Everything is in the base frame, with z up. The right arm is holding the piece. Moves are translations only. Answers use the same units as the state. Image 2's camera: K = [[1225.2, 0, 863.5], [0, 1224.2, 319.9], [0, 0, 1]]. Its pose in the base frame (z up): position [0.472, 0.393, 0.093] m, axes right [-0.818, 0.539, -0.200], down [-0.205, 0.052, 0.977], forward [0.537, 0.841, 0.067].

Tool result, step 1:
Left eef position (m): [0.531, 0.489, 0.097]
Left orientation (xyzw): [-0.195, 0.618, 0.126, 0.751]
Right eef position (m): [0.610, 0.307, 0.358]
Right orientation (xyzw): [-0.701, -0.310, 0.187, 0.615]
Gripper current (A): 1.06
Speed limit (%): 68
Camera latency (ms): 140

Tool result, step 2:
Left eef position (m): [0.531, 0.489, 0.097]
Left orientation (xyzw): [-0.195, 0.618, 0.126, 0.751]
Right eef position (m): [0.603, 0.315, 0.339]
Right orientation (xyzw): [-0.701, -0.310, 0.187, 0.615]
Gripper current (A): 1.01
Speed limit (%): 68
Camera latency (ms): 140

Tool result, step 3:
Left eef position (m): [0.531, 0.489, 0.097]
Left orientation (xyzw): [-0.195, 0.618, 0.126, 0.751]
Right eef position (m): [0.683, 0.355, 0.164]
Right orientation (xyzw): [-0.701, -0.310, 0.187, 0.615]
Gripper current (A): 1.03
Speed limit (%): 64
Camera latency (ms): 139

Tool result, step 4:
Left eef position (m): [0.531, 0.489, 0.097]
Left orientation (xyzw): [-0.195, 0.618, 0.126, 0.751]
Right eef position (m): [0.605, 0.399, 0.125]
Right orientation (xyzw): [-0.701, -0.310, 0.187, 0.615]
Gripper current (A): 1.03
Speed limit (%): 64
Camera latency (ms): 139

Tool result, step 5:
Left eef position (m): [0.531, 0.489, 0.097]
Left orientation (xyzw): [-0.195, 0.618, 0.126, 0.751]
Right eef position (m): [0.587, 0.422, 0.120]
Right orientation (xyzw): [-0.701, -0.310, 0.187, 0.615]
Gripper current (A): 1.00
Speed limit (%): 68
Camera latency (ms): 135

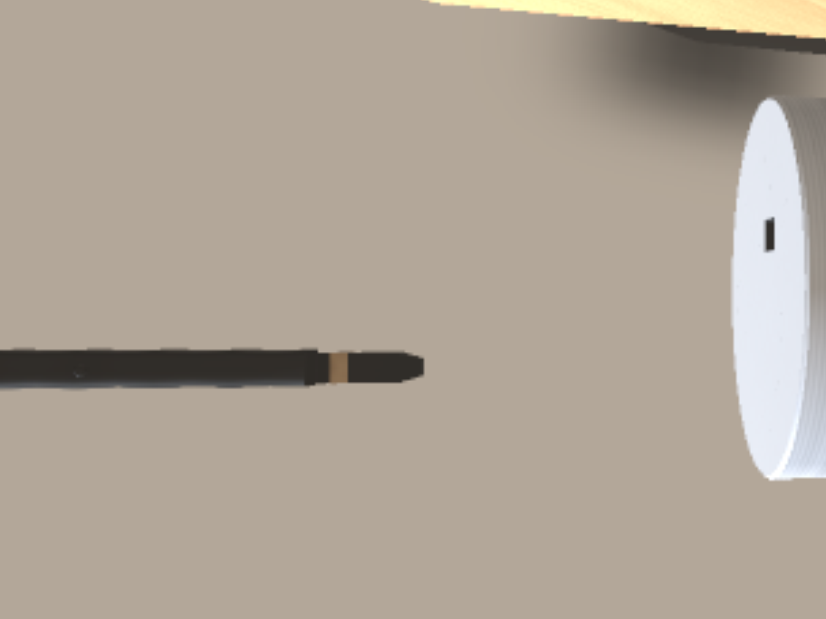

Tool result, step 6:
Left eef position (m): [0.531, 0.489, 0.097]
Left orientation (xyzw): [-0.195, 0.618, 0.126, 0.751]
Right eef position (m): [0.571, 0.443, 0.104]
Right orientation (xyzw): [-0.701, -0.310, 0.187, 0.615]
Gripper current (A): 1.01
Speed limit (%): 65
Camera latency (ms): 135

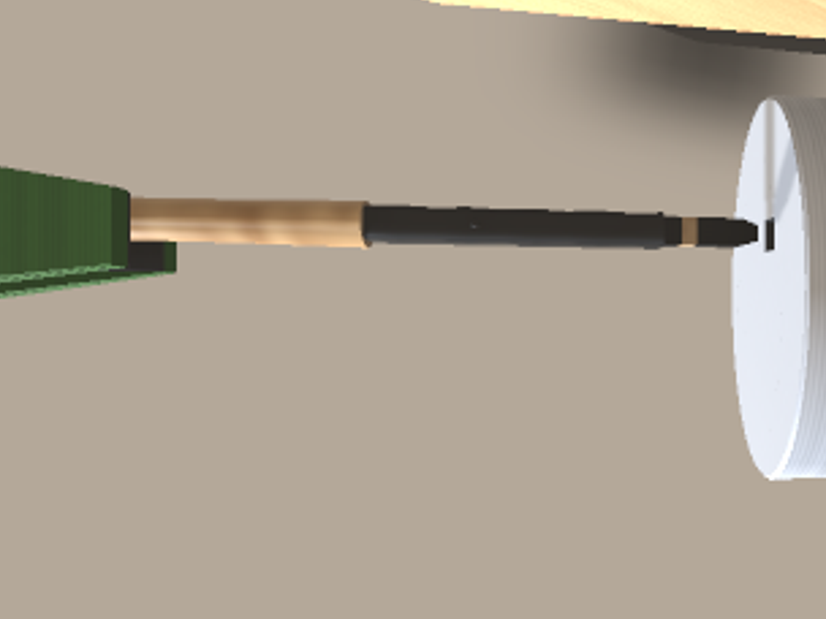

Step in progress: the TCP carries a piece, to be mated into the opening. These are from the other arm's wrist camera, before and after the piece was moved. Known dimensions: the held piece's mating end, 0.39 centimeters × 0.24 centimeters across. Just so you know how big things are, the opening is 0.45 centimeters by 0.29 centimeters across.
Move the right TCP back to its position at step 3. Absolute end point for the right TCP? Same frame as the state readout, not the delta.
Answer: [0.683, 0.355, 0.164]
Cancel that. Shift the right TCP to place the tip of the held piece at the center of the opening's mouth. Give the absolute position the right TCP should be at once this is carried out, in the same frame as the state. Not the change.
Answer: [0.570, 0.444, 0.104]
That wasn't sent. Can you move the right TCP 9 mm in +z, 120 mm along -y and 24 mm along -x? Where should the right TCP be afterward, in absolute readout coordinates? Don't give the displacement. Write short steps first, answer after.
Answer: Now at [0.571, 0.443, 0.104]
Move by [-0.024, -0.120, 0.009]
x: 0.571 - 0.024 = 0.547
y: 0.443 - 0.120 = 0.323
z: 0.104 + 0.009 = 0.113
Answer: [0.547, 0.323, 0.113]
